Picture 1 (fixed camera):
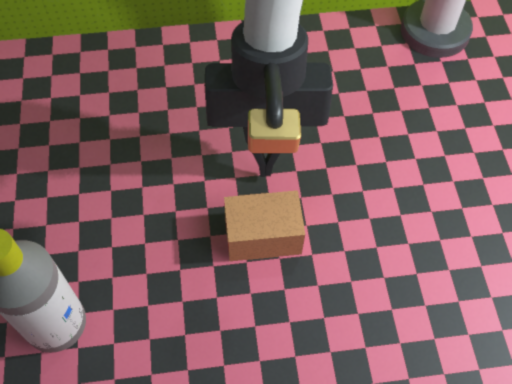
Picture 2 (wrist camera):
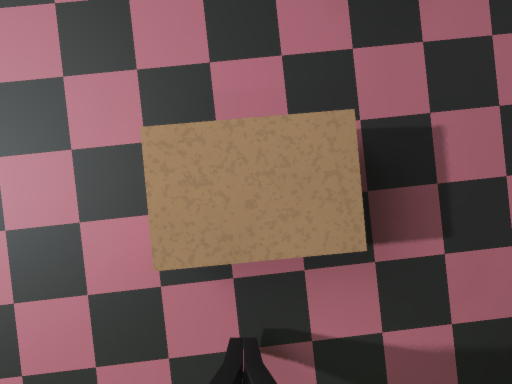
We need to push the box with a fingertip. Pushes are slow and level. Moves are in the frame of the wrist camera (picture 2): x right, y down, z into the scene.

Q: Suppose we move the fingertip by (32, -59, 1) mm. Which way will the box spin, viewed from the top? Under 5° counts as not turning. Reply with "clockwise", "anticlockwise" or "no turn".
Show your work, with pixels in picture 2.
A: The push goes from (243, 349) to (312, 219).
In picture 2, it goes mostly up.
The center of mass is at (253, 189).
The push's line passes right of the center of mass.
Pushing up, right of the center of mass, turns it counterclockwise.
Answer: anticlockwise

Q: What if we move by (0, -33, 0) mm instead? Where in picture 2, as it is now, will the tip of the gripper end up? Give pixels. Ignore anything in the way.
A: (243, 276)
